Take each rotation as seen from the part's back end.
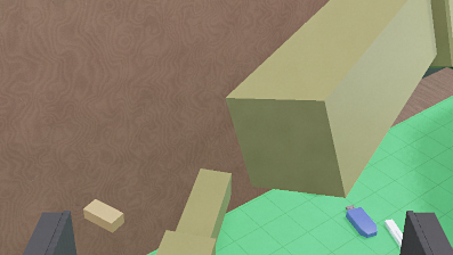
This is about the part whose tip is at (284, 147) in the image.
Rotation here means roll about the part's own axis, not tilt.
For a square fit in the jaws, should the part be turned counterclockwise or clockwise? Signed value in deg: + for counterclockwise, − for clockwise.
+18
